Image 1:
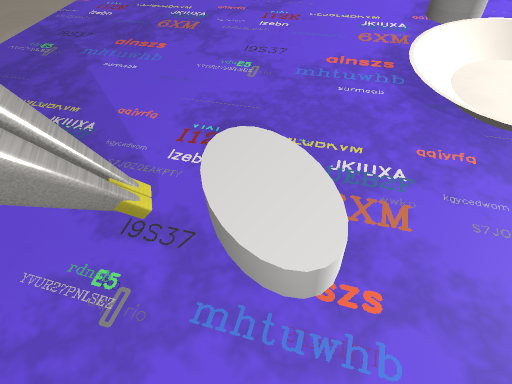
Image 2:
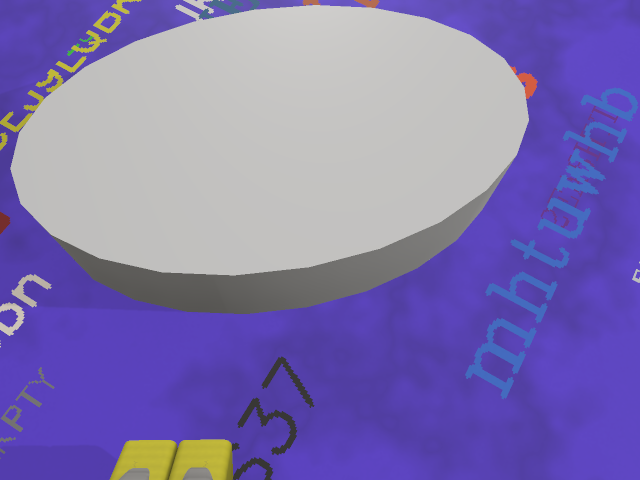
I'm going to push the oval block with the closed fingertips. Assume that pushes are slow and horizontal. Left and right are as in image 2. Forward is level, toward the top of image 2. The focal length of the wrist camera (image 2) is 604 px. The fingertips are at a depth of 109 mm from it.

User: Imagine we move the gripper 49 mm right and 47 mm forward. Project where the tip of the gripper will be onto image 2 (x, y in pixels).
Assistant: (431, 224)

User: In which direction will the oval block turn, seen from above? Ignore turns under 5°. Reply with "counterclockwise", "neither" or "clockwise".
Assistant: counterclockwise

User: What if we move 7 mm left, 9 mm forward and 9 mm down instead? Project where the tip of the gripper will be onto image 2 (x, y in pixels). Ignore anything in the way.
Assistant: (155, 412)

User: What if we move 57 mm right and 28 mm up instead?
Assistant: (552, 449)

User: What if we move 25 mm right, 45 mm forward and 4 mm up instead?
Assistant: (320, 225)
